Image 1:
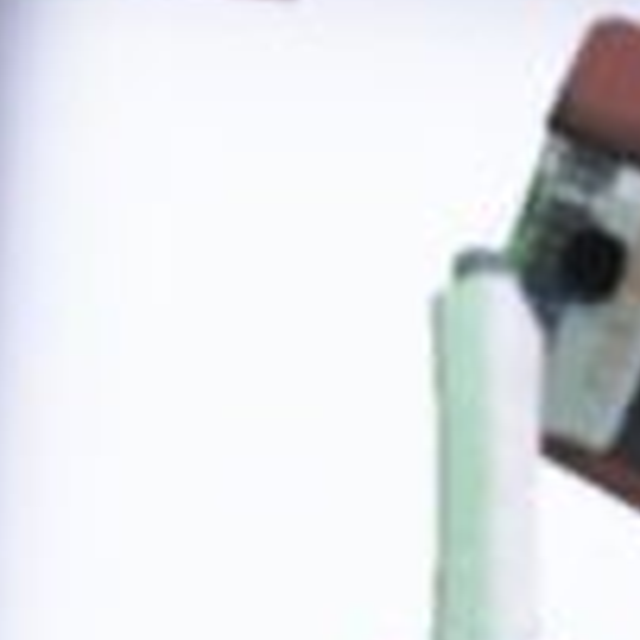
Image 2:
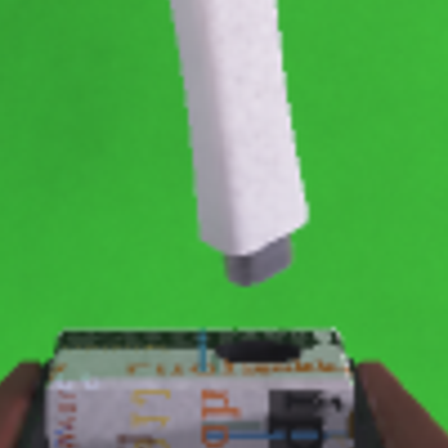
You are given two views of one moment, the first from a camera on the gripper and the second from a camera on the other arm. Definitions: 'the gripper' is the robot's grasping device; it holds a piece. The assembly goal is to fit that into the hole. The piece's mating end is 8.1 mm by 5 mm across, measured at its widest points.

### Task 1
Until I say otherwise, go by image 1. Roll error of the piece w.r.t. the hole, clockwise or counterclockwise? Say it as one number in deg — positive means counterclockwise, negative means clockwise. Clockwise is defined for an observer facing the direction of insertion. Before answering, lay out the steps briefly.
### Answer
Across its tip, its midline runs from [458, 279] to [510, 266]
Matched to the hole, that would run from [457, 268] to [511, 277]
So it's rolled about 36° counterclockwise
=> 36
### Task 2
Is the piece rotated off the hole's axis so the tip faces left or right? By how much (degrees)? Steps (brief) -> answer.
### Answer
Tip at [484, 272]
30 mm back along its center line: [487, 565]
If it were straight, that would be at [414, 512]
The difference has a component of 84.4 px right
At about 12.92 px/mm, that's 84.4 / 12.92 = 6.5 mm
Its rear end leans asin(6.5 / 30) = 13° that way, so its tip points left
=> left, 13°
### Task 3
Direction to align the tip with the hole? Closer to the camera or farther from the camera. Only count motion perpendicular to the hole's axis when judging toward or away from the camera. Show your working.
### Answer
Image 1: tip at [484, 272], hole at [592, 268]
Image 2: tip at [259, 267], hole at [258, 352]
Let g be the gap along the axis, d the offset away from image 1's camera, and s the offset to the right in image 1
s ≈ -8.9 mm
In image 1 it looks 2.5 mm out along the axis: 0.62 g + 0.78 d + 0.03 s = 2.5
In image 2 it looks 8.9 mm out along the axis: 0.93 g - 0.05 d - 0.36 s = 8.9
Solving: g = 6.1 mm, d = -1.3 mm
=> farther
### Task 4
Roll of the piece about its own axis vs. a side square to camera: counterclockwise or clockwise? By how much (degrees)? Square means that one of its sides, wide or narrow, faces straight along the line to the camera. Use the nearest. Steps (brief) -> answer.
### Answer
Across its tip, its midline runs from [458, 279] to [510, 266]
Square to the camera, that would run from [456, 273] to [512, 272]
So it's rolled about 20° counterclockwise
=> counterclockwise, 20°
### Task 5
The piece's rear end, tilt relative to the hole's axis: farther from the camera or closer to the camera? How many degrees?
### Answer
farther, 9°
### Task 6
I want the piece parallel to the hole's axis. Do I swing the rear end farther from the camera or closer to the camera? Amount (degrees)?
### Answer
closer, 9°
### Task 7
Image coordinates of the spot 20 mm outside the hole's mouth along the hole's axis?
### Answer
[556, 417]
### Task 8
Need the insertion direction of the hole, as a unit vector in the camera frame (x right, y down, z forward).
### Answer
[0.19, -0.68, 0.71]
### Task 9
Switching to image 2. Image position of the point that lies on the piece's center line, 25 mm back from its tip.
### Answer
[230, 52]
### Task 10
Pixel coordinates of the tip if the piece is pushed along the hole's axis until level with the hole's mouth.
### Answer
[258, 321]
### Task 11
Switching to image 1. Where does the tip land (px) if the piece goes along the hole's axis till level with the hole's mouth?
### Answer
[496, 230]
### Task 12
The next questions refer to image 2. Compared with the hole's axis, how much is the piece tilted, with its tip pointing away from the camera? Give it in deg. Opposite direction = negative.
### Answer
14
